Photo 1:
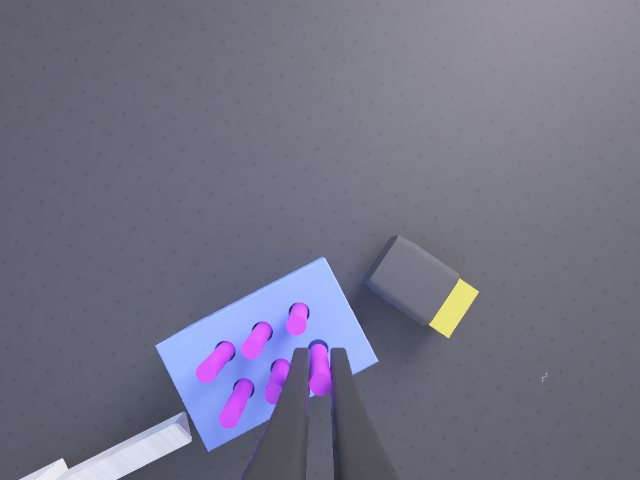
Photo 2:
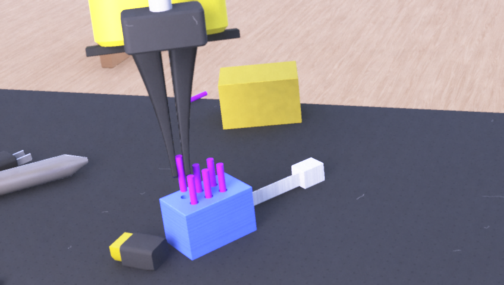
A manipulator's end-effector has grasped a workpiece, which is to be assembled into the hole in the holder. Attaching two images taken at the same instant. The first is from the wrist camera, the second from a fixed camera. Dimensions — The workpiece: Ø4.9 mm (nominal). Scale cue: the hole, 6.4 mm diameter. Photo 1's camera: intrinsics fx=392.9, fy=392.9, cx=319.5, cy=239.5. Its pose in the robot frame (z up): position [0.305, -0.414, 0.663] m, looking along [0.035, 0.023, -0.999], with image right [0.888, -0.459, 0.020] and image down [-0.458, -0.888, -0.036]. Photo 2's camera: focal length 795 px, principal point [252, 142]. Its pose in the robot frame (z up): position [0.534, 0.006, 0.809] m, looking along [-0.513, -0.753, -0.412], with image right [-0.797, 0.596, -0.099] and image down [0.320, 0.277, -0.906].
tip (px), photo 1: [318, 352]
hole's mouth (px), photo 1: [318, 349]
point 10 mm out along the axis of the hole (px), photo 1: [318, 358]
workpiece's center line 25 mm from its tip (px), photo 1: [320, 381]
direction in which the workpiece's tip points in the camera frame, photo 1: [-0.02, 0.03, 1.00]
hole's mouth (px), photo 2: [184, 196]
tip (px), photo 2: [183, 190]
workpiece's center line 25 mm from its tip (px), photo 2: [179, 159]
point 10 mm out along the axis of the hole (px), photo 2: [183, 184]
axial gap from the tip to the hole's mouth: 5.3 mm
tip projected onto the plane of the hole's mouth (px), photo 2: [184, 197]
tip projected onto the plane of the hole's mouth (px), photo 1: [318, 348]
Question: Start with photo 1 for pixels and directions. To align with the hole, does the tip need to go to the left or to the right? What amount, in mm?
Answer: 0.0 mm
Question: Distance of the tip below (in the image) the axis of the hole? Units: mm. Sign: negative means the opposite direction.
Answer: -0.5
